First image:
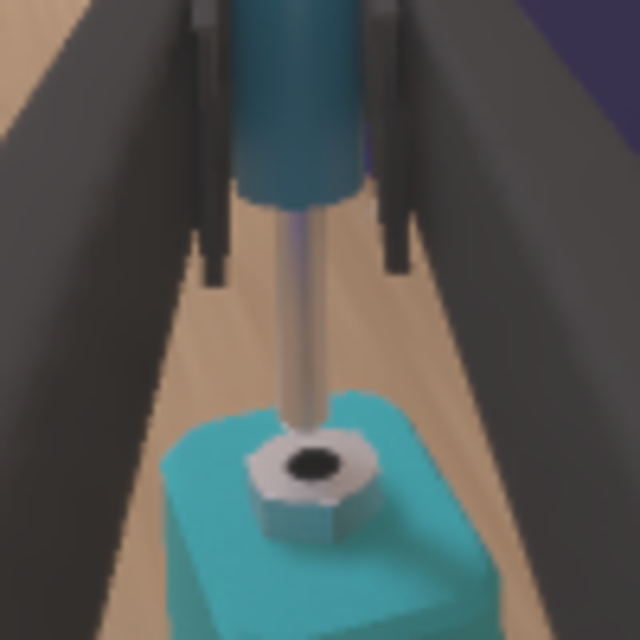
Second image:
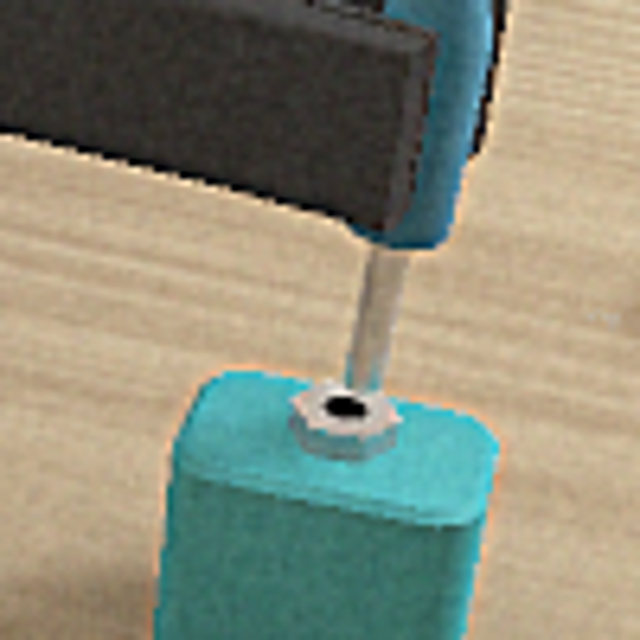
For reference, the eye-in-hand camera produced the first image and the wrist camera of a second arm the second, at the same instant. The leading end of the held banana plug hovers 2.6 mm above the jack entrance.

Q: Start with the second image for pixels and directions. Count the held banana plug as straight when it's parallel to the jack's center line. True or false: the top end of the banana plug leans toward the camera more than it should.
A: True
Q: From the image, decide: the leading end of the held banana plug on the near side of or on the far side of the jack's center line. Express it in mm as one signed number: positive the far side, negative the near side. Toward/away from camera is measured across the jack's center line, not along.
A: 0.2
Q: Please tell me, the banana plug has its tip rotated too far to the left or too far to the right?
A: Too far to the left.
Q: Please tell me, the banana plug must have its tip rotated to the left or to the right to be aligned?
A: To the right.
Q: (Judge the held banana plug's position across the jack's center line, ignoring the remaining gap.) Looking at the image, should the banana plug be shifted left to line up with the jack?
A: Yes
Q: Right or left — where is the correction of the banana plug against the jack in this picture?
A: Left
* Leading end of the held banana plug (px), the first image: (303, 423)
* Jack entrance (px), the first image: (313, 464)
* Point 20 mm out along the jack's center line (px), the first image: (302, 203)
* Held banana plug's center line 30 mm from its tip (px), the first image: (296, 25)
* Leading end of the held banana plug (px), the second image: (361, 386)
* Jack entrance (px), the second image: (345, 408)
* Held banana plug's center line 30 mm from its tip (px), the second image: (420, 104)
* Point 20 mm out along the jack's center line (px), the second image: (372, 221)
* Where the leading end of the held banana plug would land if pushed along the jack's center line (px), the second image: (358, 409)
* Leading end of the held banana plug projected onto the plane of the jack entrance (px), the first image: (304, 457)
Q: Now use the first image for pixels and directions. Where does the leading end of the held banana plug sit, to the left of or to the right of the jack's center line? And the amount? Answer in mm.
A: Left, 0.6 mm
